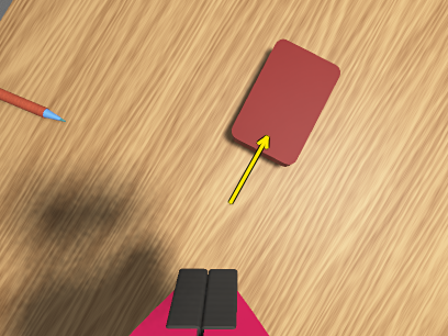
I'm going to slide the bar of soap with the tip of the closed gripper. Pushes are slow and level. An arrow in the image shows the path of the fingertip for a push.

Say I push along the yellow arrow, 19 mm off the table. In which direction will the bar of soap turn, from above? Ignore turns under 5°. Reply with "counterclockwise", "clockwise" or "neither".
neither
